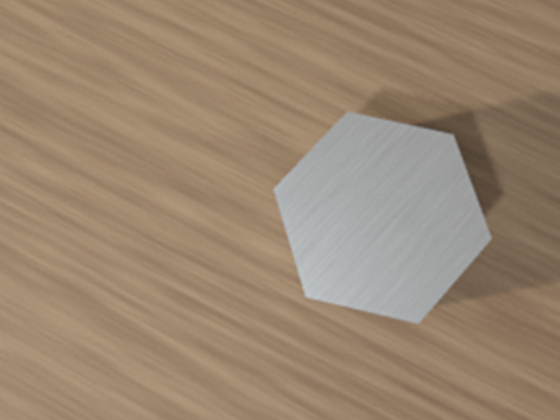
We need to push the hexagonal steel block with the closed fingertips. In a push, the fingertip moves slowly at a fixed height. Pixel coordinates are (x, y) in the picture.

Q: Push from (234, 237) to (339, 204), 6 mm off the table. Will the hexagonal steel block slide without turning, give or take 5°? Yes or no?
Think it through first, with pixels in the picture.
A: In the picture, it goes mostly right.
The center of mass is at (373, 220). Projected to the push's height, it's at (369, 223).
The push's line passes above the center of mass.
Pushing right, above the center of mass, turns it clockwise.
Answer: No
